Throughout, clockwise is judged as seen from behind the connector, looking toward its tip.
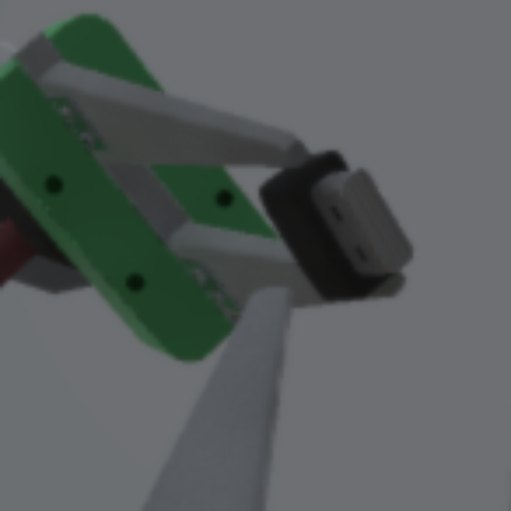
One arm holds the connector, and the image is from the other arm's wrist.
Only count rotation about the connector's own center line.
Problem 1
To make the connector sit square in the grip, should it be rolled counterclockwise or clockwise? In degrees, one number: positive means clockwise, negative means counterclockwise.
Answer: +9
